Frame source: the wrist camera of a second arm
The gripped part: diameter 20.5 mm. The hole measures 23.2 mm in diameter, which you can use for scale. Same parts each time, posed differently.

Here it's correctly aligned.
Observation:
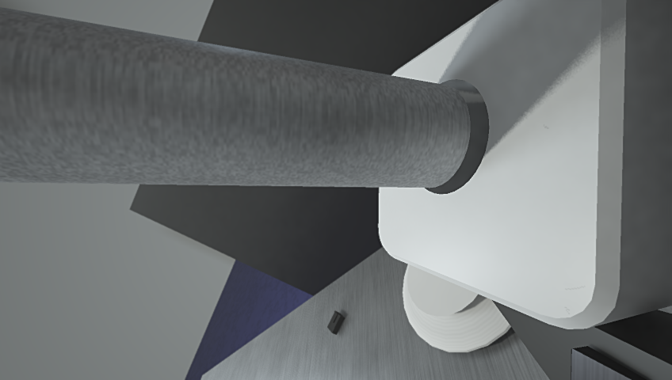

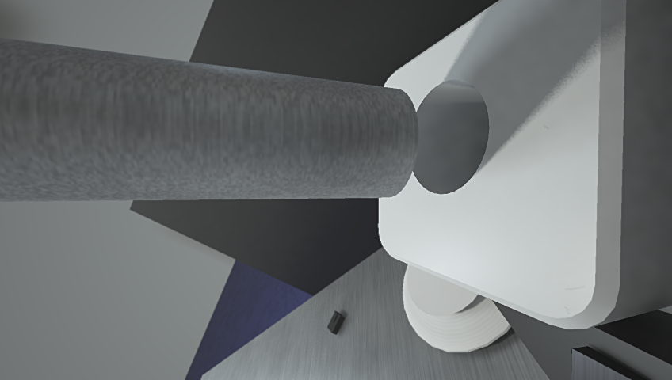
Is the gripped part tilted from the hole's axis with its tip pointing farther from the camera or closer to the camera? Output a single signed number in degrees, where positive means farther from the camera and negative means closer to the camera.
-2
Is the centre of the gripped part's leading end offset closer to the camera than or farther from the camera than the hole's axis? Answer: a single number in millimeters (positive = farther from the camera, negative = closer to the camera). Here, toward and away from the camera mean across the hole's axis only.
0
